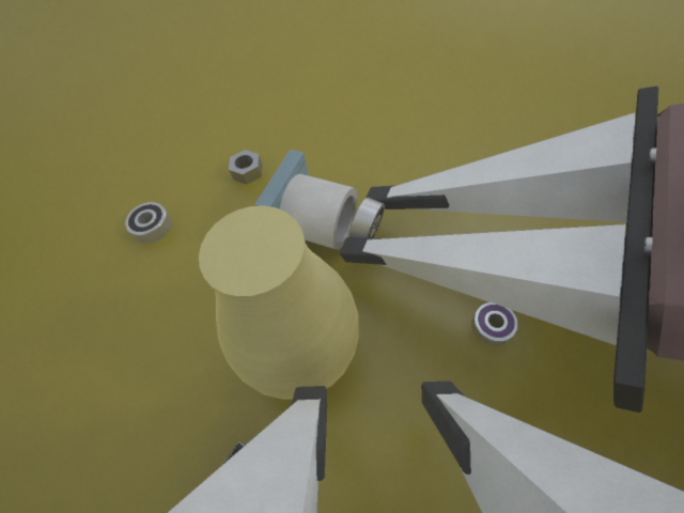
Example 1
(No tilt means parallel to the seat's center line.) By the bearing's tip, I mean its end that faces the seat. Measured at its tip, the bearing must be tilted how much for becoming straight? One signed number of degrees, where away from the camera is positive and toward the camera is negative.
+3°
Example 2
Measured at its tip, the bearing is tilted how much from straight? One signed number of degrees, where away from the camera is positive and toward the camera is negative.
-3°
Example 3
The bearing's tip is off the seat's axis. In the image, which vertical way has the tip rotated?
Up
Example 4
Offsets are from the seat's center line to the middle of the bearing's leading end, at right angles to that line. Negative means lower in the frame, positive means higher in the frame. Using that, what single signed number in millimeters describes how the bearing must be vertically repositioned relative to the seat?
-1.5 mm
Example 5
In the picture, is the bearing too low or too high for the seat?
It's too high in the picture.
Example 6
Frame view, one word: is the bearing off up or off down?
up
